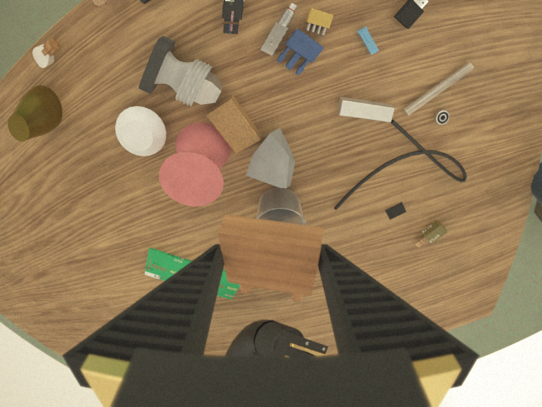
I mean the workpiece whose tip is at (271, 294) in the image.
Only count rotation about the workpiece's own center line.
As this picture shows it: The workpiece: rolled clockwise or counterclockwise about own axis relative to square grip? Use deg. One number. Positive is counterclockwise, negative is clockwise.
-11

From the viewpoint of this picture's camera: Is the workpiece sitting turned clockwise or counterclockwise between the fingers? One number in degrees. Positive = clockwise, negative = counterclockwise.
11

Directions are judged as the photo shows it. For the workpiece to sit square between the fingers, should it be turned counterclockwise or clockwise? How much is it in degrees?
11 degrees counterclockwise
